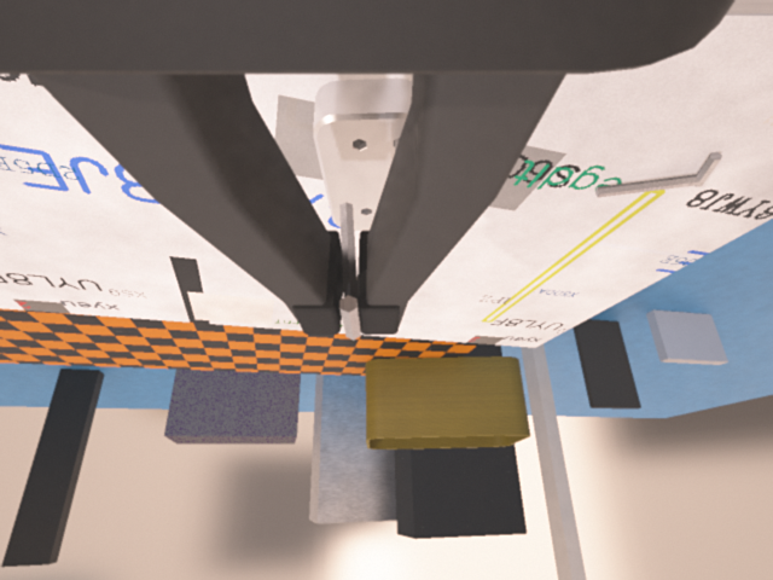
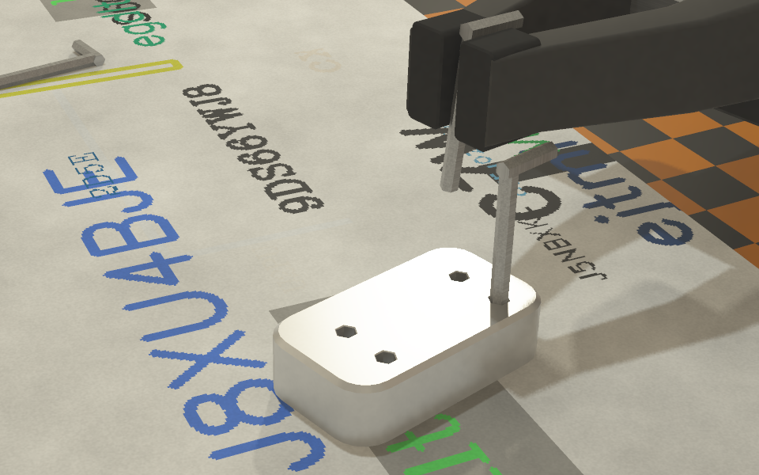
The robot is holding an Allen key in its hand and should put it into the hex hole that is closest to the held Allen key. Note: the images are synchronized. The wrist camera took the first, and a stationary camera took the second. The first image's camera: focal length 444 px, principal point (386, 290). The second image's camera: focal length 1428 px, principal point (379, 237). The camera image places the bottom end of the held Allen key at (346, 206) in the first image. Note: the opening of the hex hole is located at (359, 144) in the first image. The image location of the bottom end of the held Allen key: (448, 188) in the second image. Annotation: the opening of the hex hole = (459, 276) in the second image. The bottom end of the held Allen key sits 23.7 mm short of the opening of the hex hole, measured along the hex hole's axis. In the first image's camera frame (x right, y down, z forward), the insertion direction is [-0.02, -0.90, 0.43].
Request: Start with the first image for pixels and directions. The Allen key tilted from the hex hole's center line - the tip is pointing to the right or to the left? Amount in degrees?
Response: 3.2° left
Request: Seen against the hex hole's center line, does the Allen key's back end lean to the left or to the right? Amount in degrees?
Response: 3.2° right
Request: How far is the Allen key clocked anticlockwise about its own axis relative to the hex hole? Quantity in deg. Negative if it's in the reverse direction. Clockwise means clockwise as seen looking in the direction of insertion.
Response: -1.4
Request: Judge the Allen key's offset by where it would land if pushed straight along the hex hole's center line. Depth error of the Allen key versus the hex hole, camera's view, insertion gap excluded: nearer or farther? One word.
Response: farther
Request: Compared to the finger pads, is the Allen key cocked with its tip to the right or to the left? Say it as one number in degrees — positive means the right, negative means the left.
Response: -4.8
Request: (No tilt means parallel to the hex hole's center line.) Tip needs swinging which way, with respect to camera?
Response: Toward the camera.
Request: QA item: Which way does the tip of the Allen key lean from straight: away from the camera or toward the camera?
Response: The tip leans 3.6° away from the camera.
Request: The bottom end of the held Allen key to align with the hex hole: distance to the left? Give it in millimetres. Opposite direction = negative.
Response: -4.0
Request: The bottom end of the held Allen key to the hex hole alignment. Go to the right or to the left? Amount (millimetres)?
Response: 4.0 mm right
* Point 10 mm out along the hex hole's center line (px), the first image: (359, 168)
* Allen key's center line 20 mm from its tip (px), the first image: (349, 260)
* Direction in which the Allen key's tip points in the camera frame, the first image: [-0.08, -0.87, 0.48]
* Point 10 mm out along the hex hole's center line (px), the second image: (461, 242)
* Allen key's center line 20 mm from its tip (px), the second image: (460, 115)
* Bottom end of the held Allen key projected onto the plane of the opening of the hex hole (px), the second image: (444, 271)
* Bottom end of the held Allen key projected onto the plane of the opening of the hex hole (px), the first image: (347, 148)
